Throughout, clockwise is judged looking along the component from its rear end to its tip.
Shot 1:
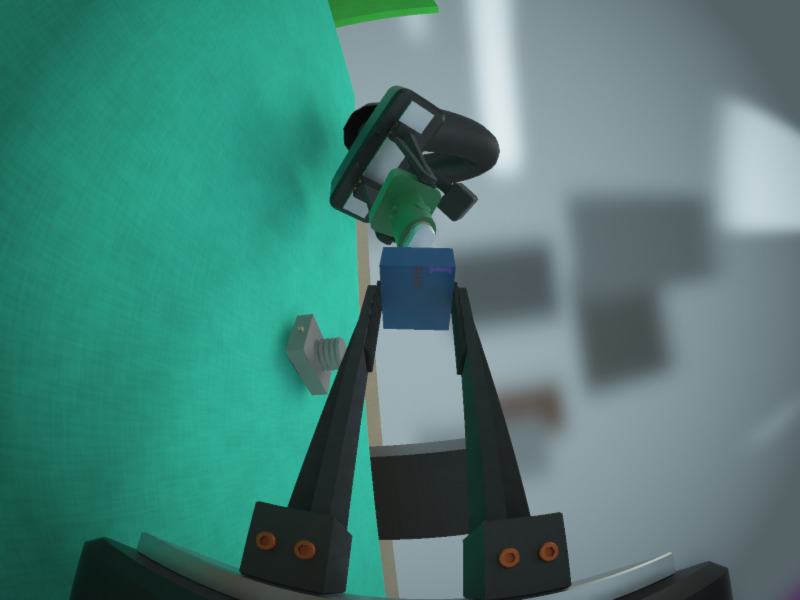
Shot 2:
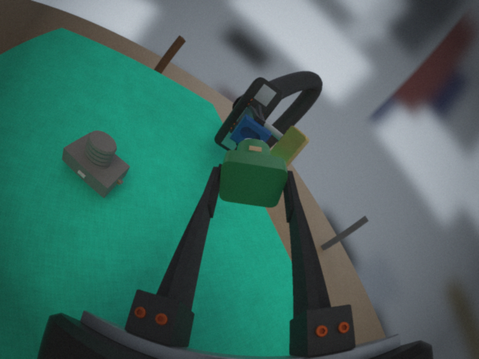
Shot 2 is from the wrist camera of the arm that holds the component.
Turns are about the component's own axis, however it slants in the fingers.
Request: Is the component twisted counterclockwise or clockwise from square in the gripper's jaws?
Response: Clockwise
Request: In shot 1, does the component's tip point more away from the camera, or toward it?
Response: Toward
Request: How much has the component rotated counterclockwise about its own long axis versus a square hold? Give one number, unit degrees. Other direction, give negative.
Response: -7
